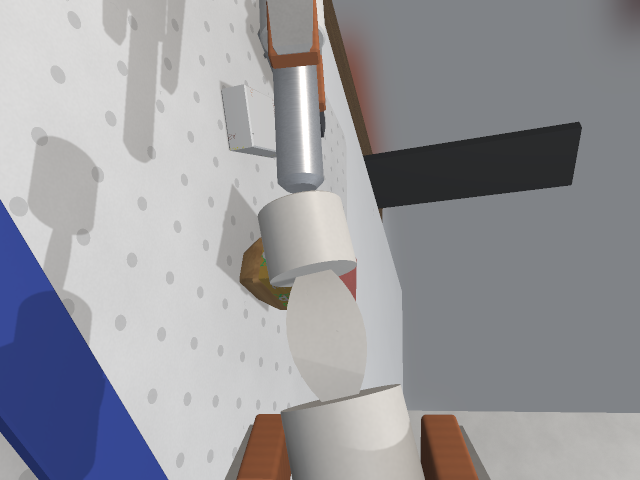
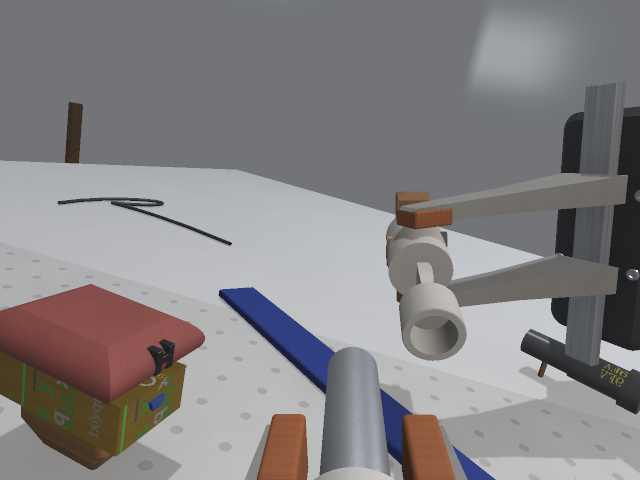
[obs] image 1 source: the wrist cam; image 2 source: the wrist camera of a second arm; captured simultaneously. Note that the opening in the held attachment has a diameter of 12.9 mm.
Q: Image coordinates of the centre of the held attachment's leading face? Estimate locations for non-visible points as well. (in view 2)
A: [434, 335]
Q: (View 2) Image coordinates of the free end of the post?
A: [352, 364]
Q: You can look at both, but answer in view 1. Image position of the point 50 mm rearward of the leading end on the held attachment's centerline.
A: [357, 474]
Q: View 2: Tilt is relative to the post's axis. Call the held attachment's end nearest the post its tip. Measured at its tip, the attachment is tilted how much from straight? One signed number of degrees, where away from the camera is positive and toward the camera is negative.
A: +8°
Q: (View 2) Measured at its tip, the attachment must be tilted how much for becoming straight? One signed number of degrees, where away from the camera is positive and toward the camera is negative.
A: -8°
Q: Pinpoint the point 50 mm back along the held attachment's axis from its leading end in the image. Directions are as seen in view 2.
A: [417, 255]
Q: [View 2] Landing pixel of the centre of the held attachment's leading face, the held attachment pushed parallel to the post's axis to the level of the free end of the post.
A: [443, 358]
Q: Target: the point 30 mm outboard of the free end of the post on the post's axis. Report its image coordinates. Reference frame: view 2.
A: [351, 314]
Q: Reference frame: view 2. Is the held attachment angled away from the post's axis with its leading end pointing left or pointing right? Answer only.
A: left
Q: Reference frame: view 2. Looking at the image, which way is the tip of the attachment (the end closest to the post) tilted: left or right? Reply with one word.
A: left
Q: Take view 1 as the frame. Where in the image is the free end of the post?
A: [301, 188]
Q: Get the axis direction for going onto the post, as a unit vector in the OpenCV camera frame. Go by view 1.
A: [-0.06, -0.97, 0.23]
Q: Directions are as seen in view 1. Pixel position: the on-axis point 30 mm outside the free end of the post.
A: [307, 304]
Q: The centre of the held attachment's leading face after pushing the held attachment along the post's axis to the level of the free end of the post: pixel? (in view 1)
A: [296, 152]
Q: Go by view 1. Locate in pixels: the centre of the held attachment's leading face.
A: [299, 208]
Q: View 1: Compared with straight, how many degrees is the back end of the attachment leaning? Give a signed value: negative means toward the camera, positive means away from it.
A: -4°
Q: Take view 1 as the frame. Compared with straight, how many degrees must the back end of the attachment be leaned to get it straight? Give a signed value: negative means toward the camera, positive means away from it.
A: +4°
